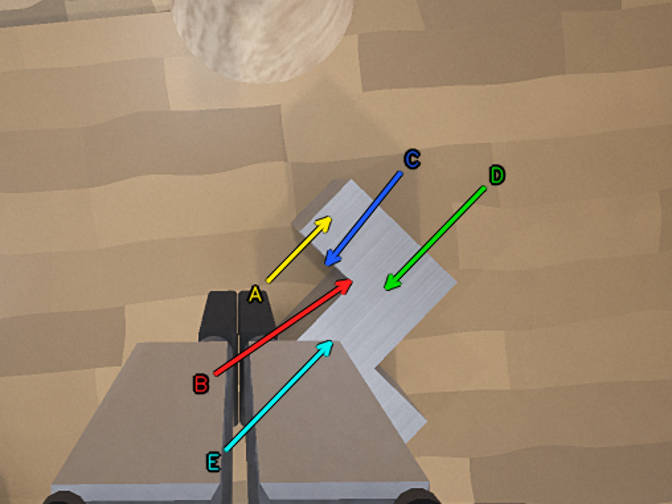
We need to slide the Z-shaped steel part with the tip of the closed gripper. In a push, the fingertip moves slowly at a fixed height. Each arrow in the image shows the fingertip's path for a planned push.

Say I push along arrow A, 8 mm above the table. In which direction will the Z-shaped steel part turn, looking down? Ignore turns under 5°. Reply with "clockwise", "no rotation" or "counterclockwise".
clockwise
